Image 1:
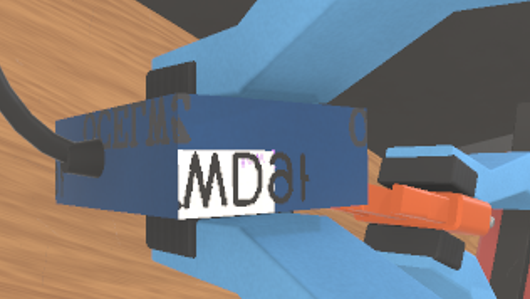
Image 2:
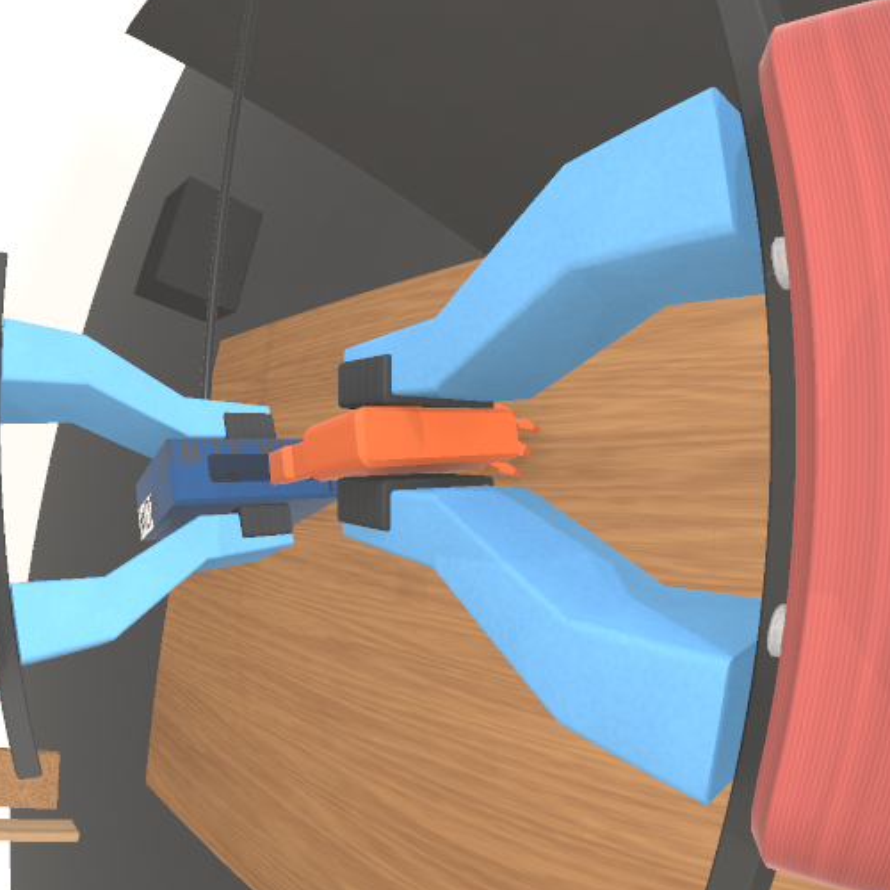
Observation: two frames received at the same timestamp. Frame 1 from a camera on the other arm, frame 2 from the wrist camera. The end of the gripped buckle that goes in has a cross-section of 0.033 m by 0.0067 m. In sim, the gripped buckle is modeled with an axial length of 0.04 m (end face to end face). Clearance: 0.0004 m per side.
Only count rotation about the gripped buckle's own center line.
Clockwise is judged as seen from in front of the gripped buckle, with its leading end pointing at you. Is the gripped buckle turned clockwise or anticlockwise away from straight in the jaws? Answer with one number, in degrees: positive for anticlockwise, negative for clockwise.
-2
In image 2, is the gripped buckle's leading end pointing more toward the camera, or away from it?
away
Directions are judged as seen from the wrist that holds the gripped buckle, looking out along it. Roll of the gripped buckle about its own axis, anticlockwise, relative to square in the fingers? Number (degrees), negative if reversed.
2
